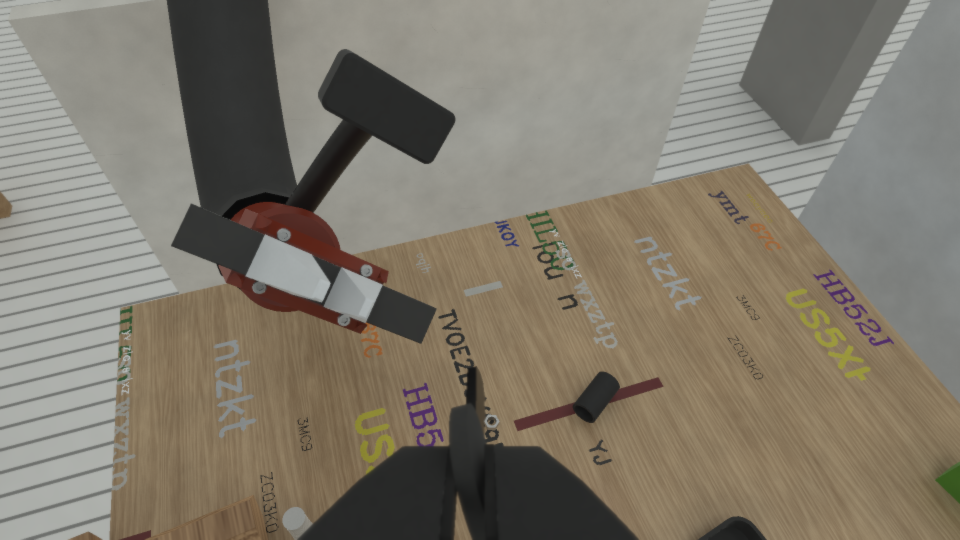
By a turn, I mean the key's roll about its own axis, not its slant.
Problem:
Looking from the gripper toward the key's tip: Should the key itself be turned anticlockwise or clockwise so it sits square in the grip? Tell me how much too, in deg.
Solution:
clockwise, 15°

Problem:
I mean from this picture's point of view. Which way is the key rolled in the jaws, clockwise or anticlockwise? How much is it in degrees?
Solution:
anticlockwise, 15°
